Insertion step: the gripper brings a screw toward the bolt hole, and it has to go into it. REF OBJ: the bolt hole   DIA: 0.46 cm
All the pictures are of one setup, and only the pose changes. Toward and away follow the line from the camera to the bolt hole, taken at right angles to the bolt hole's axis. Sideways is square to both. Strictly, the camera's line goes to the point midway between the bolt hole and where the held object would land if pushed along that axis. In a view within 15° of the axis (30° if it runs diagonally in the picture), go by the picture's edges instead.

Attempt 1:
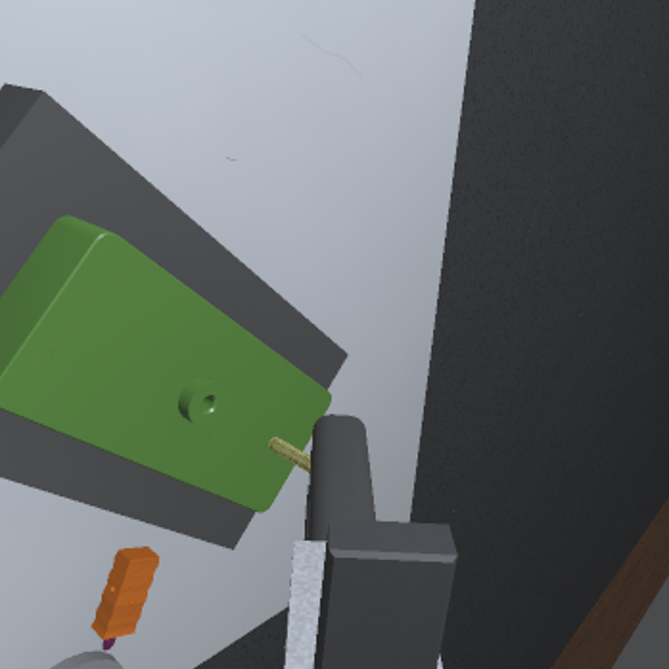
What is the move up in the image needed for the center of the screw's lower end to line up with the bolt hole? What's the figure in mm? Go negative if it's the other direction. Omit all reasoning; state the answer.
0.0

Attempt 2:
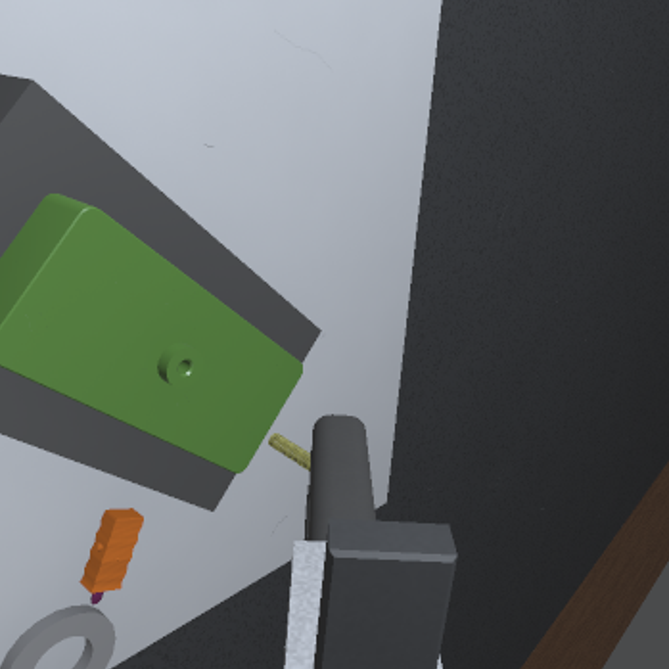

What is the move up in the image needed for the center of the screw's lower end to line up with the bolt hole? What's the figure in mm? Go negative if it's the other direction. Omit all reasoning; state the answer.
5.4

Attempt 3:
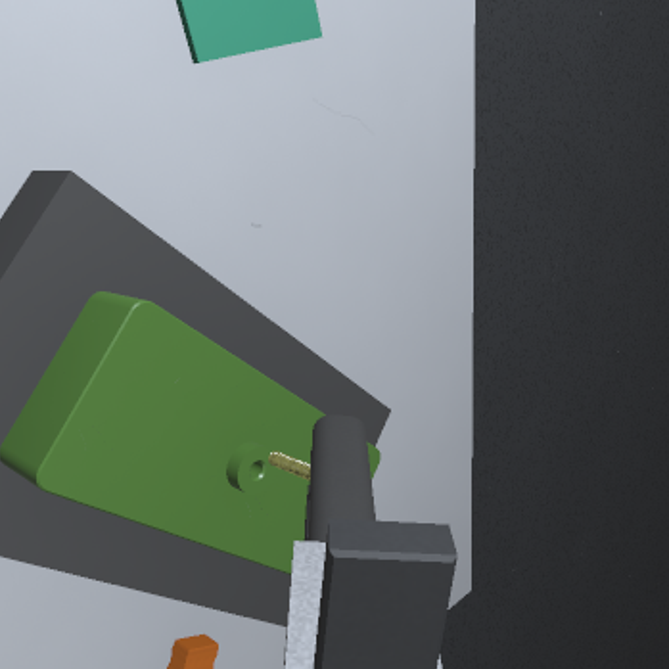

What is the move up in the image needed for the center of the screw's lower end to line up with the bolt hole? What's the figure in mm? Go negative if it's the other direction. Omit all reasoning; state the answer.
-4.8

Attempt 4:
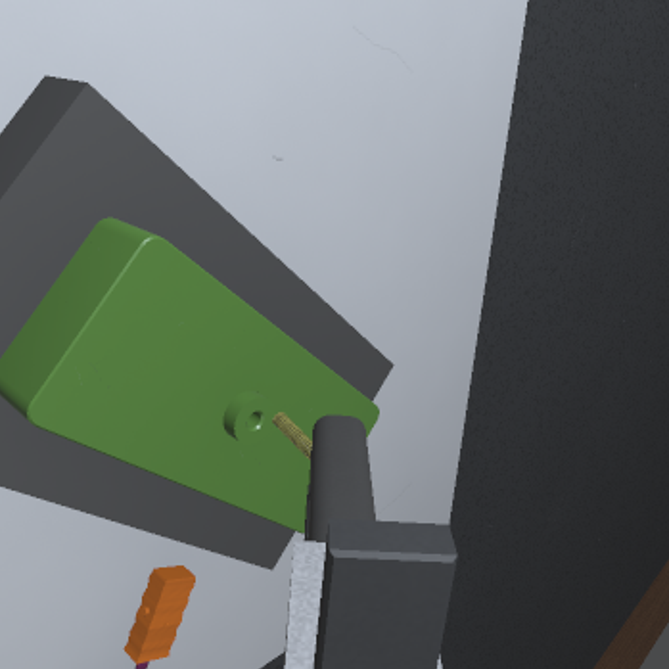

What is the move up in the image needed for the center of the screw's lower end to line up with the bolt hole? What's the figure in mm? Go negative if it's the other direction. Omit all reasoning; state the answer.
-3.8

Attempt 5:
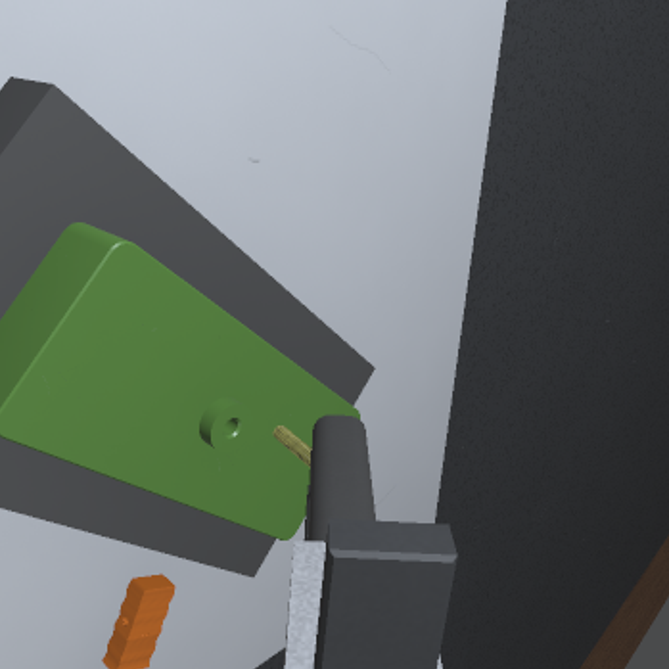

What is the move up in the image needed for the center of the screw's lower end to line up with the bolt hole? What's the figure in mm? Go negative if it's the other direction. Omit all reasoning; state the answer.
-5.5

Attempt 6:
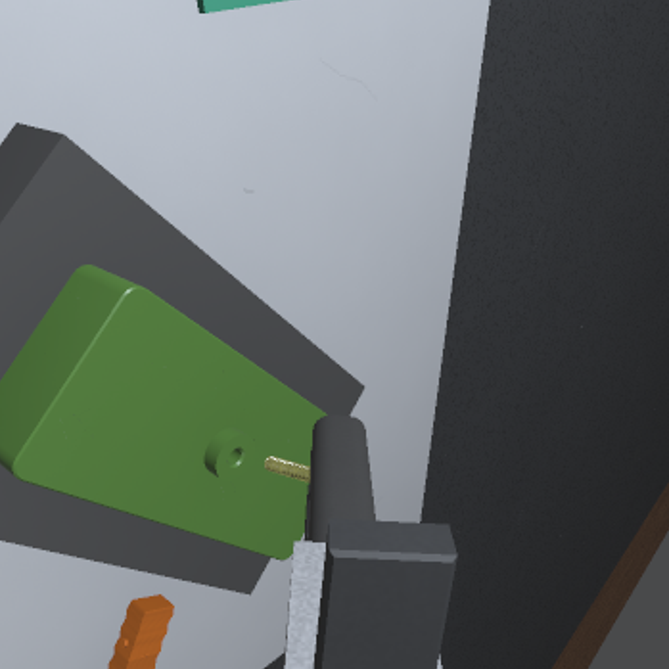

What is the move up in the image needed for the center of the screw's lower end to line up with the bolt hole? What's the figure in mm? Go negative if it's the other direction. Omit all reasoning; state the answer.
-3.2

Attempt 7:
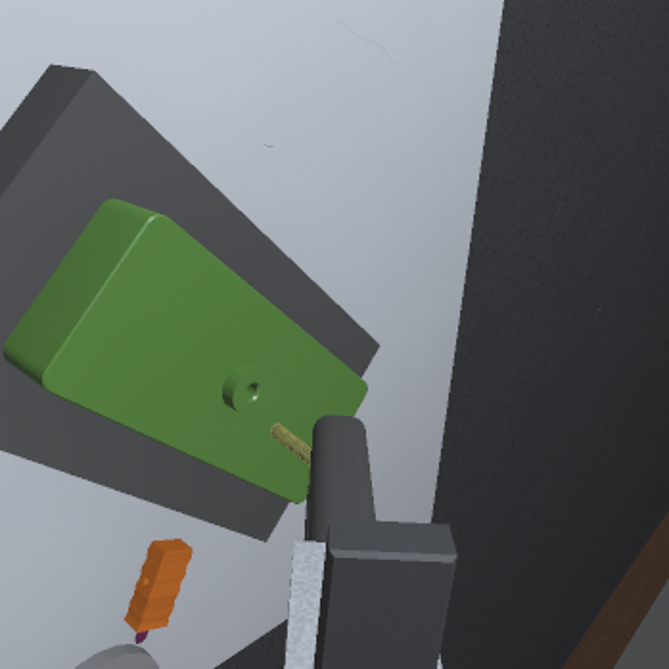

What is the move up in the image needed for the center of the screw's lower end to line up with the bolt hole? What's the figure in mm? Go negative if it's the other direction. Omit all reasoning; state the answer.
5.7

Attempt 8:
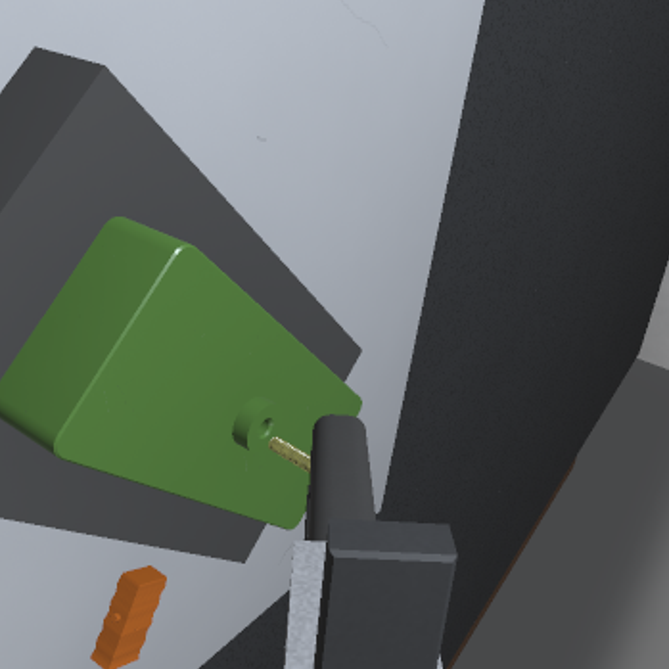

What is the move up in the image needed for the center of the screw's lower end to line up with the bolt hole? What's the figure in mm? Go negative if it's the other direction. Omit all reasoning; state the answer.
2.3
